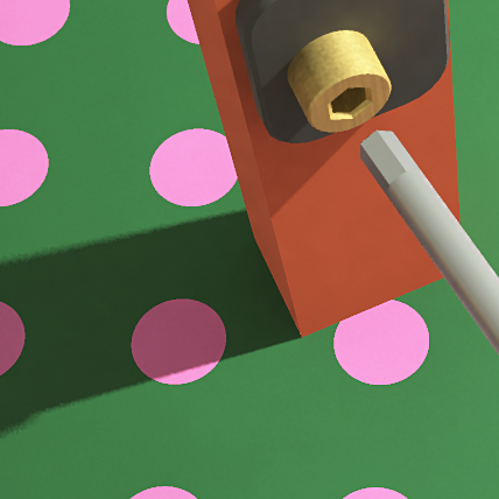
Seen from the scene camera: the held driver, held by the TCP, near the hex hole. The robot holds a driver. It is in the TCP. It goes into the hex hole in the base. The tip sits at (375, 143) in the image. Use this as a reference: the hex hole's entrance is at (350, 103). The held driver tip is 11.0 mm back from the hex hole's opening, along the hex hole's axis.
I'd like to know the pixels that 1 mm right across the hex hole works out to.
6.2

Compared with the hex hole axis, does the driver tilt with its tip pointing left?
yes

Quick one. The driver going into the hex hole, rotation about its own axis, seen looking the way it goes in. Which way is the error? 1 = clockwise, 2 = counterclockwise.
1

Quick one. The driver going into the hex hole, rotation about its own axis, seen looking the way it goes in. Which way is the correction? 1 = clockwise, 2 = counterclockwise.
2

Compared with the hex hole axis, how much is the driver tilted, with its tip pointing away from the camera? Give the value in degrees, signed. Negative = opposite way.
+5

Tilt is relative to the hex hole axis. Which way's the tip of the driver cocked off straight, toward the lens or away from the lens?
Away

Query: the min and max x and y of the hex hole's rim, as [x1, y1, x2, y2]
[332, 90, 368, 116]

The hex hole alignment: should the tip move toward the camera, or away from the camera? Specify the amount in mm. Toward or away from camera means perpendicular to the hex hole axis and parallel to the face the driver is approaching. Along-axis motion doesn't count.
away, 3.7 mm

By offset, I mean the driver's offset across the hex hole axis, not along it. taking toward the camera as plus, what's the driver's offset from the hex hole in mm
+3.7 mm

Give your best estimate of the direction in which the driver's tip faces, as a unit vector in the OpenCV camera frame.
[-0.49, -0.74, 0.46]

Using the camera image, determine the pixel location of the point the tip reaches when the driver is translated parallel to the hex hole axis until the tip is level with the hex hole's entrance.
(347, 90)

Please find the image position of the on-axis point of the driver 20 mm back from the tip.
(437, 230)

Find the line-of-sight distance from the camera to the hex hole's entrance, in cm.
27.1 cm
